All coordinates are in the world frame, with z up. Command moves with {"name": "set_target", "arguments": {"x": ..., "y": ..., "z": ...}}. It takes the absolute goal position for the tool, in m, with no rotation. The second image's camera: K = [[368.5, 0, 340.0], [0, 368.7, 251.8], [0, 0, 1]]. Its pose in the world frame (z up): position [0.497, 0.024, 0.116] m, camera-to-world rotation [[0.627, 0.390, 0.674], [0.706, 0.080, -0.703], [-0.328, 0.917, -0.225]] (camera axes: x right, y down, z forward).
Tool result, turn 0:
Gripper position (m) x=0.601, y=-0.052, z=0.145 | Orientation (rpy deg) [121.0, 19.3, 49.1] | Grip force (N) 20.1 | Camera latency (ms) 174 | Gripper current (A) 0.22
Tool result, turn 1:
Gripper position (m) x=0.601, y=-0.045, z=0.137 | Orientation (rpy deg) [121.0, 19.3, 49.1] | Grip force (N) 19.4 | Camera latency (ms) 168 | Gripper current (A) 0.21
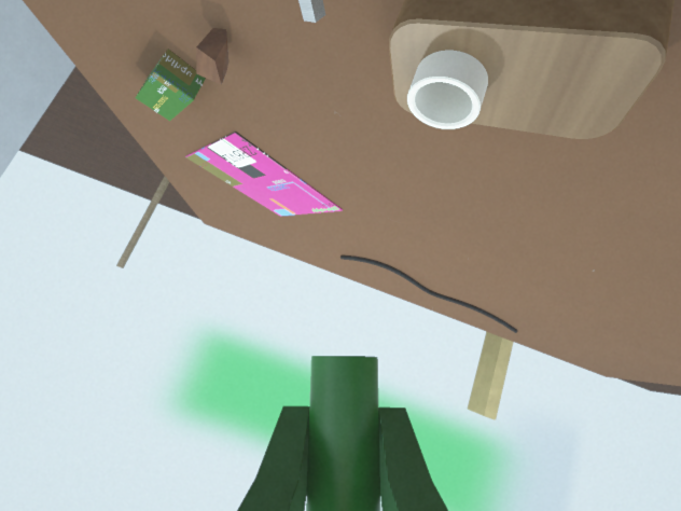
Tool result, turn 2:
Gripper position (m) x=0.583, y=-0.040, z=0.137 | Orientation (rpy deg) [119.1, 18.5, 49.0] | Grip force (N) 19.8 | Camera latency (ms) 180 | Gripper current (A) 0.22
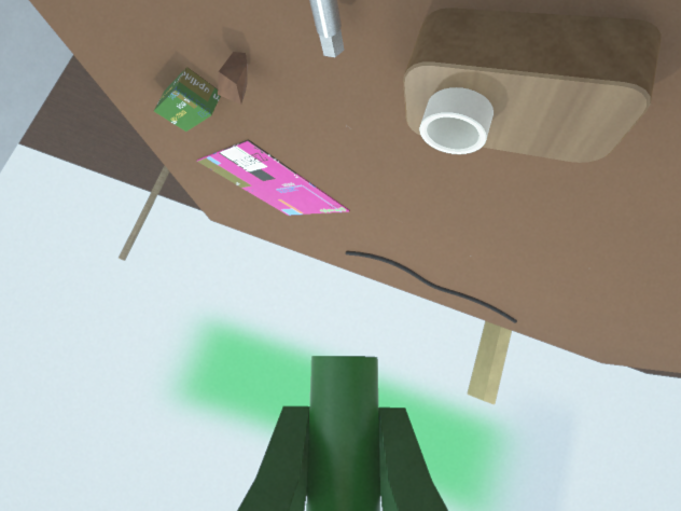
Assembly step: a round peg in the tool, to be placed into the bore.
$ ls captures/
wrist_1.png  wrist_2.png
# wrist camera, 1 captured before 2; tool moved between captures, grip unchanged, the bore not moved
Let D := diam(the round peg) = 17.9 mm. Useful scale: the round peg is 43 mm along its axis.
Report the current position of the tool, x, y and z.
x=0.583, y=-0.040, z=0.137
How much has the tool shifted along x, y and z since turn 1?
x=-0.018, y=0.005, z=0.000
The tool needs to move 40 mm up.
{"name": "set_target", "arguments": {"x": 0.583, "y": -0.040, "z": 0.177}}
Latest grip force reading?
19.8 N
